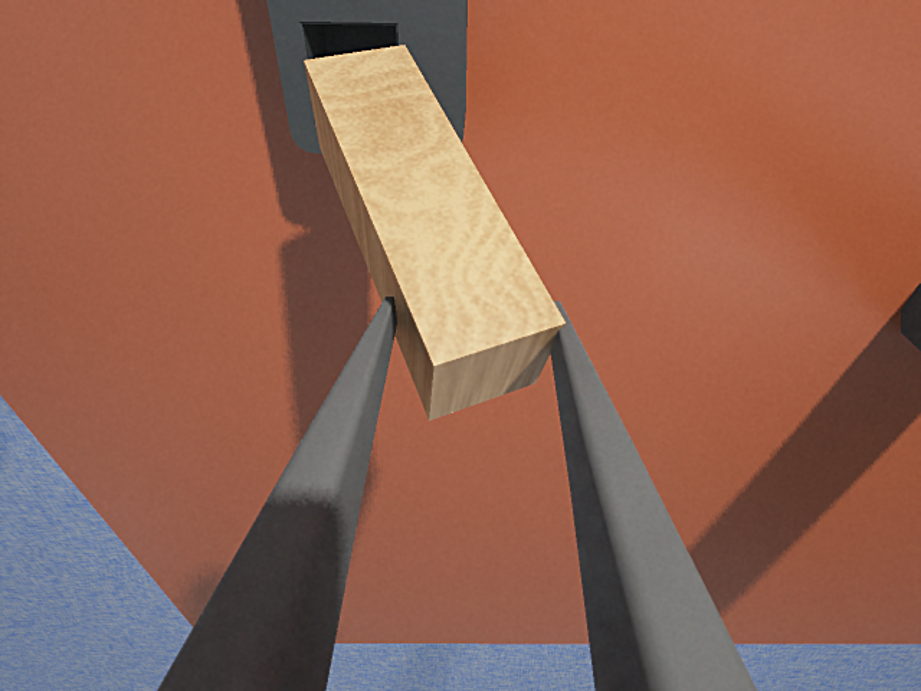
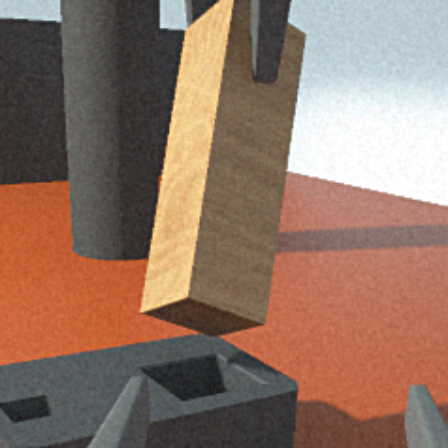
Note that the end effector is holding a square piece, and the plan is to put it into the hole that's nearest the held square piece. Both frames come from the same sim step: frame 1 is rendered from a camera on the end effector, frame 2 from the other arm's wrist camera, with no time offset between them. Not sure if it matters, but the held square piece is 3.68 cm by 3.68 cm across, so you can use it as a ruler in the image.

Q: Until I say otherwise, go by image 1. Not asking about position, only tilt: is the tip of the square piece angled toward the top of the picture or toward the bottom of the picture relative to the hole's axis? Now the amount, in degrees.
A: 23 degrees up

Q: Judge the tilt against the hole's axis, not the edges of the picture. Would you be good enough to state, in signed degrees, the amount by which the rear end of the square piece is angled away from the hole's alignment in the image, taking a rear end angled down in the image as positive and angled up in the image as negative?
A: +23°

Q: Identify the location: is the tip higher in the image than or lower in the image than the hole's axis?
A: lower

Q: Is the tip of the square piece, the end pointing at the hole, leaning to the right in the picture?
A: No

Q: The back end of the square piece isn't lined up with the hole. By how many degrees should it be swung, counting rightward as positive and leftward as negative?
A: -24°

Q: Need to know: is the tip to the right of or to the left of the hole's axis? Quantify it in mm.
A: 6.2 mm right

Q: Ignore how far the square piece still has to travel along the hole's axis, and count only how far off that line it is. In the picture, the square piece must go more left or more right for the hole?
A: More left
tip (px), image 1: (359, 99)
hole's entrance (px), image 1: (353, 77)
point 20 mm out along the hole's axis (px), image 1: (343, 87)
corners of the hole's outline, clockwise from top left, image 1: (301, 24), (395, 26), (400, 125), (316, 123)
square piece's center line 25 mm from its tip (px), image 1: (380, 141)
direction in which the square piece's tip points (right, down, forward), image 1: [-0.38, -0.82, 0.43]
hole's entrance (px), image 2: (201, 375)
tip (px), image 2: (202, 318)
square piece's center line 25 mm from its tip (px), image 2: (211, 259)
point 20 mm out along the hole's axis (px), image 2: (202, 328)
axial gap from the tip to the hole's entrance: 21.5 mm
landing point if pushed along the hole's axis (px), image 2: (201, 368)
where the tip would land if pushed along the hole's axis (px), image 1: (369, 87)
